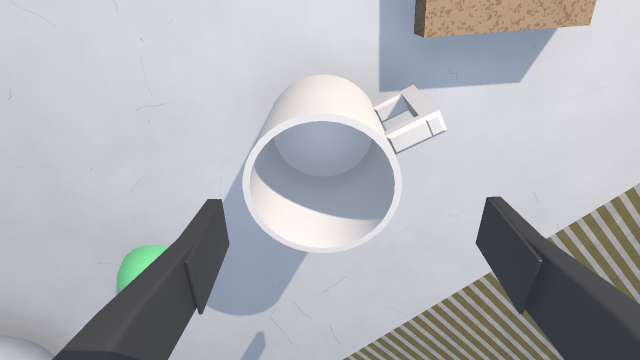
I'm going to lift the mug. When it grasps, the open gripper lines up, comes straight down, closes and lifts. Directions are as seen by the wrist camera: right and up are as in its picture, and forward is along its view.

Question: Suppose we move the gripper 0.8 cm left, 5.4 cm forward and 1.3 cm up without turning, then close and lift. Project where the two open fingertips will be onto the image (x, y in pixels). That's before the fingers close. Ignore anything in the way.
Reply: [239, 183] and [414, 182]

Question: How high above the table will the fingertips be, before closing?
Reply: 8.4 cm

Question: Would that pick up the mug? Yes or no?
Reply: Yes
